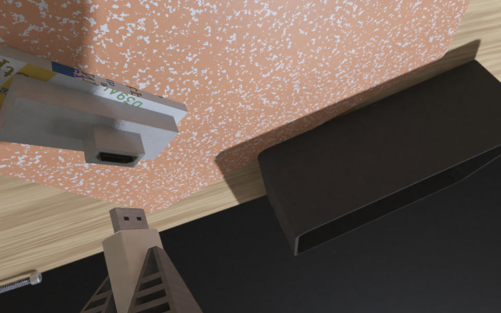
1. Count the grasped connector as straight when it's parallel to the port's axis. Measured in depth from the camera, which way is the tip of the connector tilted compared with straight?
Toward the camera
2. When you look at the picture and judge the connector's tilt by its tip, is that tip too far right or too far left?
The tip is too far left.
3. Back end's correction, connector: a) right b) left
b
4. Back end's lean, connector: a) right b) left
a
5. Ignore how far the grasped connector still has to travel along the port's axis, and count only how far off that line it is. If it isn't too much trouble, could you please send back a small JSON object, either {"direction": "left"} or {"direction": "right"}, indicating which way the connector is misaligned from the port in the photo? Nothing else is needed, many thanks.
{"direction": "left"}
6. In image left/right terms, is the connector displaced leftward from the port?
Yes
